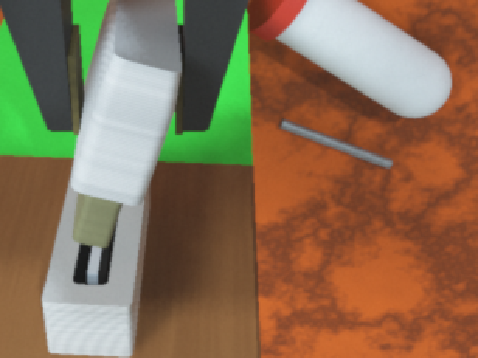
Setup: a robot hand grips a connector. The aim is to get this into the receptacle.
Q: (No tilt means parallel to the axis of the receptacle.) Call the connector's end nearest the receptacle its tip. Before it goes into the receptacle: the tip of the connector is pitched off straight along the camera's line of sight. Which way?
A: Toward the lens
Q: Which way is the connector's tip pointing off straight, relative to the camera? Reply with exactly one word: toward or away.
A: toward
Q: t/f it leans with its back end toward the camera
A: false
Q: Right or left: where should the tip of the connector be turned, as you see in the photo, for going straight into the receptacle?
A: right
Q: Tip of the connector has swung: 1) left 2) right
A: 1
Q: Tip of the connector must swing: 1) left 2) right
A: 2
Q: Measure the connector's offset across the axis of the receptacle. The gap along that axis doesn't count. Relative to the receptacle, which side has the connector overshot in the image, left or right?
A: Left
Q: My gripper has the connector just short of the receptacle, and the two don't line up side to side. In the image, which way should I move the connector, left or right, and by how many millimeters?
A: Right, 0.8 mm
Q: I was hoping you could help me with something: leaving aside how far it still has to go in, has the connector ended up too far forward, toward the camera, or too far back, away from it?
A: forward
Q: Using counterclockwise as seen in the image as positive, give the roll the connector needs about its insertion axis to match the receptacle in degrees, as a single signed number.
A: -4
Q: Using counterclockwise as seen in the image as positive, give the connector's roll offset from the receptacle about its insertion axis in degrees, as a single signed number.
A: 4
